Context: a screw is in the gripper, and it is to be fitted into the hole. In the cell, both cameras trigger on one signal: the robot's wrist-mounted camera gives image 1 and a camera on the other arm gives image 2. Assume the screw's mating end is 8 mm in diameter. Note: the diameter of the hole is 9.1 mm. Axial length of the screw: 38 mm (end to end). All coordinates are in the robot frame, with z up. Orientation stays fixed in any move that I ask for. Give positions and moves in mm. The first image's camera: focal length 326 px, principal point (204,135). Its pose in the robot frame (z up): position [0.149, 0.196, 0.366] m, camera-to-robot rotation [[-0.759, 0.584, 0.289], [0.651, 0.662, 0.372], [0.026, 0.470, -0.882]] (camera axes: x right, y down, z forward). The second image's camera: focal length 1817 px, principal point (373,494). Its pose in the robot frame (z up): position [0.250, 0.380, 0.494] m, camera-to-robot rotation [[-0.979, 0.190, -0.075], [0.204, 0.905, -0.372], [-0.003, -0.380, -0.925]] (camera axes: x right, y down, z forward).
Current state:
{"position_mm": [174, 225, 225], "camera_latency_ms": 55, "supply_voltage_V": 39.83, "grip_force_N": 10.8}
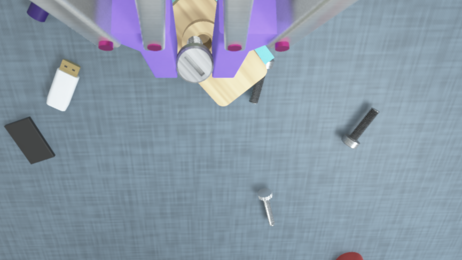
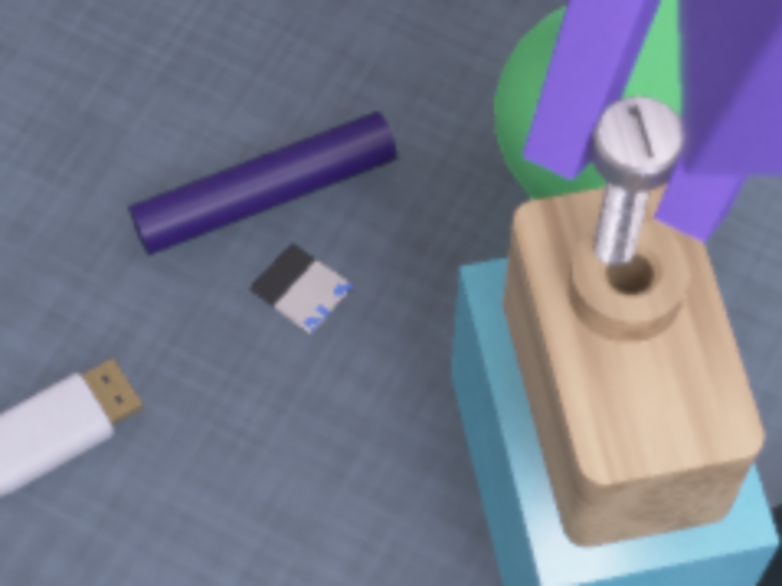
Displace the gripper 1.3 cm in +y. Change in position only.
[0, 13, 0]
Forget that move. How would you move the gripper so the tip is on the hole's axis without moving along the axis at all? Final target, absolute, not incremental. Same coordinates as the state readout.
[171, 228, 225]
